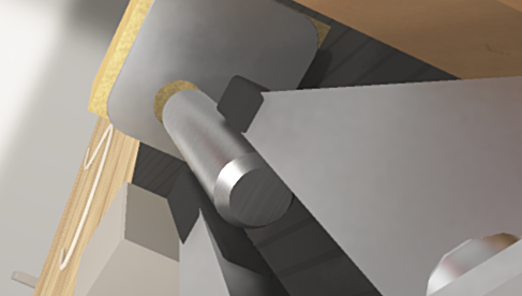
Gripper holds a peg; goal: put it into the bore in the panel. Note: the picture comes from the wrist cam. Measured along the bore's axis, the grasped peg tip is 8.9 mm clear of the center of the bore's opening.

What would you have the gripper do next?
Tilt the peg's back end 5° left, pivoting on its tip. Shift the peg 1 mm left and 1 mm down in the image. Then guide it straight in.
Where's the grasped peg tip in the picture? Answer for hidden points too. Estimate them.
[186, 112]
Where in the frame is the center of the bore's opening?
[179, 105]
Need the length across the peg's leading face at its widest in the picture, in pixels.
39 px
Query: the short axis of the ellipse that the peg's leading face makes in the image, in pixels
36 px
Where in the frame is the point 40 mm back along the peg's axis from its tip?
[249, 184]
